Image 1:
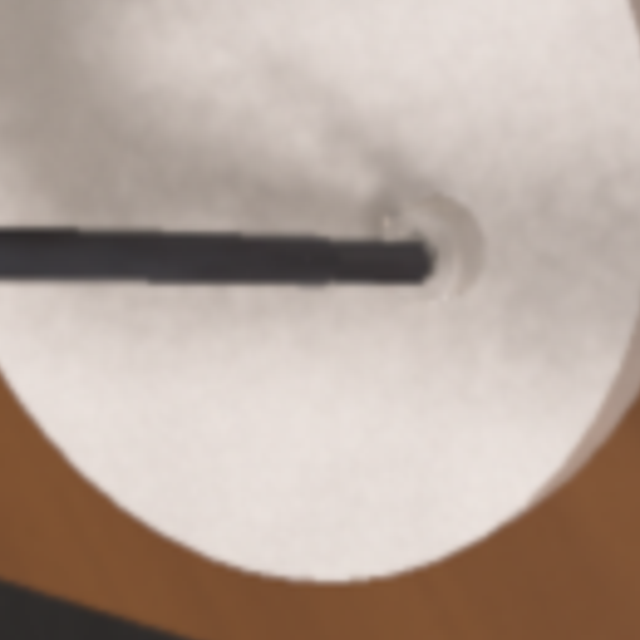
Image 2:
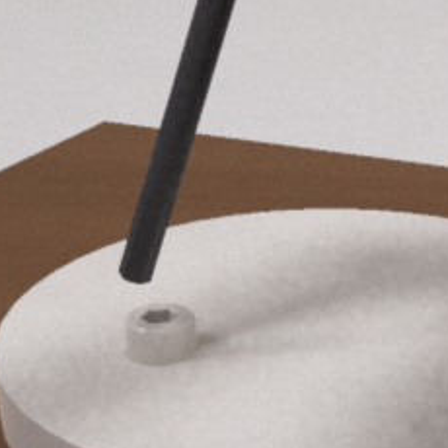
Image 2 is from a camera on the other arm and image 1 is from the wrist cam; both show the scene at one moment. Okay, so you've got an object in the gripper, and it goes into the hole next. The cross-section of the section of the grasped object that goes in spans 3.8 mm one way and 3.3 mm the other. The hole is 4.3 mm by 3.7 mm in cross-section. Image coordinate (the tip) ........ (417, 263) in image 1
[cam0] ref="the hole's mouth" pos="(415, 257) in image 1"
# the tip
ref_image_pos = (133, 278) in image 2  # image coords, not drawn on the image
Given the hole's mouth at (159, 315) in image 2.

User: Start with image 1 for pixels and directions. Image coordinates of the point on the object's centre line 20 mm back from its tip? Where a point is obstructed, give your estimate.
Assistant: (220, 258)
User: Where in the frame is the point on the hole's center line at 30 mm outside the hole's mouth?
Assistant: (196, 345)
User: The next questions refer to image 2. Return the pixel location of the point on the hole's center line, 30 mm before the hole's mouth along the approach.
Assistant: (141, 59)
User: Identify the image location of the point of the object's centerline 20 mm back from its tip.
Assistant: (183, 110)
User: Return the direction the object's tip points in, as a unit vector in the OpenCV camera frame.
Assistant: [-0.35, 0.89, 0.28]
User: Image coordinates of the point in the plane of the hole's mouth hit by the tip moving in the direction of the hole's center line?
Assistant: (137, 329)
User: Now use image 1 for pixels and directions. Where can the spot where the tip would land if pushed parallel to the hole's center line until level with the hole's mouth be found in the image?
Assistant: (457, 246)
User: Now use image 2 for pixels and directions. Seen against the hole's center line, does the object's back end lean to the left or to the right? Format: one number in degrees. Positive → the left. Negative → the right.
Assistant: -19
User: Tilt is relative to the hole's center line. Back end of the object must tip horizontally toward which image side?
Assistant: Left
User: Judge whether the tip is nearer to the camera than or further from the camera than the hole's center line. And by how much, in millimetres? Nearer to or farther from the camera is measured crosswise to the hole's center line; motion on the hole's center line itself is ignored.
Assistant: 3.4 mm nearer
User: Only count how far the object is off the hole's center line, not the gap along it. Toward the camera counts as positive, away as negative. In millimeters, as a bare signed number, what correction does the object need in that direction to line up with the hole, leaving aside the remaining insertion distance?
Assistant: -3.4
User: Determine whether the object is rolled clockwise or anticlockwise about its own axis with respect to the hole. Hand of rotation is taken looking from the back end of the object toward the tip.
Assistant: clockwise
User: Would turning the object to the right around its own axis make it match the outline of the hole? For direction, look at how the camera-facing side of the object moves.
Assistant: yes
